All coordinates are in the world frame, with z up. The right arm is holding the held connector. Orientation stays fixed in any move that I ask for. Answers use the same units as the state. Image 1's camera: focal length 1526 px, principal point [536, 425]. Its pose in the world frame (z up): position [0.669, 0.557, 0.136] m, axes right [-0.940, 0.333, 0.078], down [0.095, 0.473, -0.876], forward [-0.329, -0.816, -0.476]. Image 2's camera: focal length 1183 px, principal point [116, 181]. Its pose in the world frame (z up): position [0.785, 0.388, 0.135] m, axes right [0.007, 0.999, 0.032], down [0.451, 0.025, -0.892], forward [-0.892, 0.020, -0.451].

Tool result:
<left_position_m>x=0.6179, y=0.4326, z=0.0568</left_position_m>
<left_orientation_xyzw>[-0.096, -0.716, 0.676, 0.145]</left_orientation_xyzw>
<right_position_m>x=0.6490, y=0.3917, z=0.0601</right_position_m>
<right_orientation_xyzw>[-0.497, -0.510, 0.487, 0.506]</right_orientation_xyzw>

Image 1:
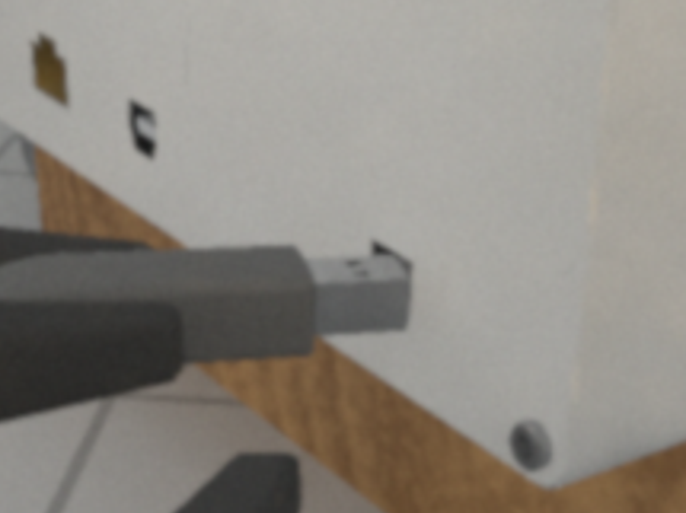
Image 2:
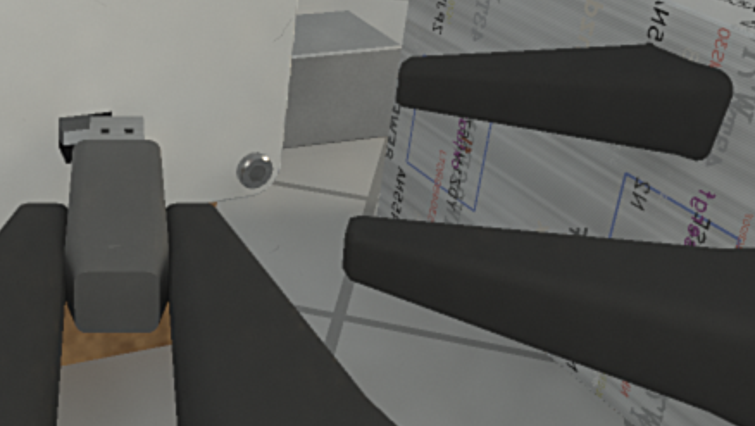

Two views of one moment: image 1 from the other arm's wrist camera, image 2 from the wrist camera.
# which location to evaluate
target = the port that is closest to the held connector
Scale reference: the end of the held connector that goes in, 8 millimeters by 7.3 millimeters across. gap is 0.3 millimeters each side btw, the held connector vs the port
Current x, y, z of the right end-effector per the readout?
x=0.6490, y=0.3917, z=0.0601
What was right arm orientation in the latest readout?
[-0.497, -0.510, 0.487, 0.506]
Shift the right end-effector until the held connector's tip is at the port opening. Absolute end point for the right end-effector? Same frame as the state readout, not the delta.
x=0.6491, y=0.3868, z=0.0599
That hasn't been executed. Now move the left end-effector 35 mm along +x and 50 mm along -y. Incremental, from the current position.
x=0.0350, y=-0.0500, z=0.0000
